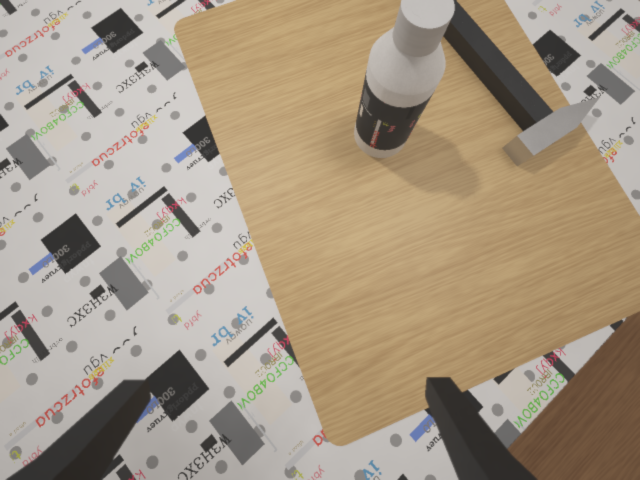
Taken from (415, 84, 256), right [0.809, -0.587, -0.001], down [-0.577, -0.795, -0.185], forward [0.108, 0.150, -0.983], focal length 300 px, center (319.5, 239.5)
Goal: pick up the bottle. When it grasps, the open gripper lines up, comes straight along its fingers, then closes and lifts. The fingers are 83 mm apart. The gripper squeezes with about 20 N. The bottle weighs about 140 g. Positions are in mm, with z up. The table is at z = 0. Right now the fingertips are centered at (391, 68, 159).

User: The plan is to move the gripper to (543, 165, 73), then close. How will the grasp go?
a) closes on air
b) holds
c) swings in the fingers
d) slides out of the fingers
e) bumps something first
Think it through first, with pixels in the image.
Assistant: Open fingertips: (342, 89) and (462, 88)
Their height above the table: 73 mm
Way in: clear.
The fingers overlap it by 27 mm from their tips.
Width at the pads: 47 mm
Once gripped, the pads press on it about 15° from head-on.
Weight: about 140 g
Center of mass: (394, 95)
The pads can hold that.
Answer: b
